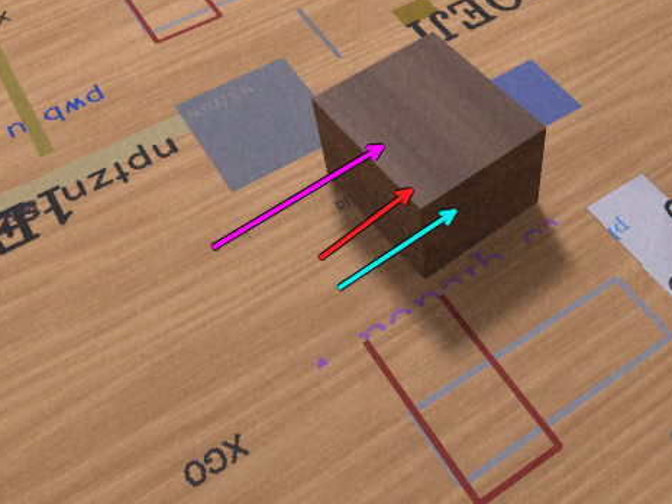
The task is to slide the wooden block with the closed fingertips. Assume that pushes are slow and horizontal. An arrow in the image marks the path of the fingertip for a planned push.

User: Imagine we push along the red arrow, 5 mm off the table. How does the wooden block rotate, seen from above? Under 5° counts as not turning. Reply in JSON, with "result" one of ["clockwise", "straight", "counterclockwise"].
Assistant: {"result": "straight"}
